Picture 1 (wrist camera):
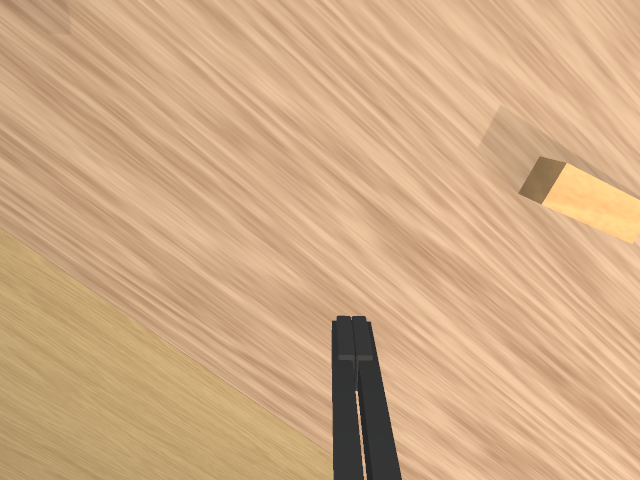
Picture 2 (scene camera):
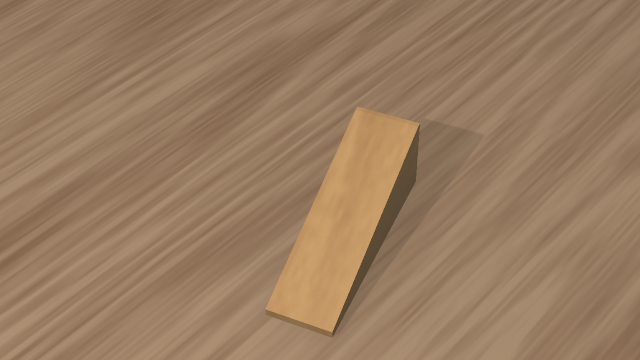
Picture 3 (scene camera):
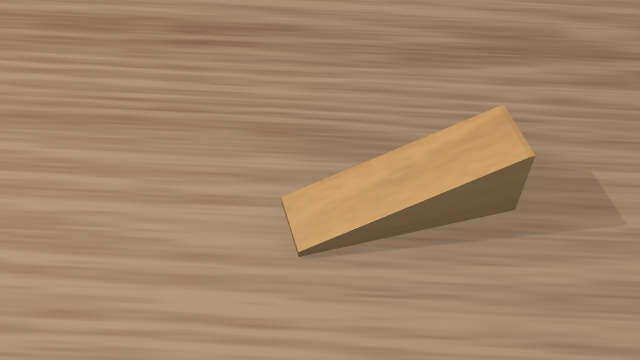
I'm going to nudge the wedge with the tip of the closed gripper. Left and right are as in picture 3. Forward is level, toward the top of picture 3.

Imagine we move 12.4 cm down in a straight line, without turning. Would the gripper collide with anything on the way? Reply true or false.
true
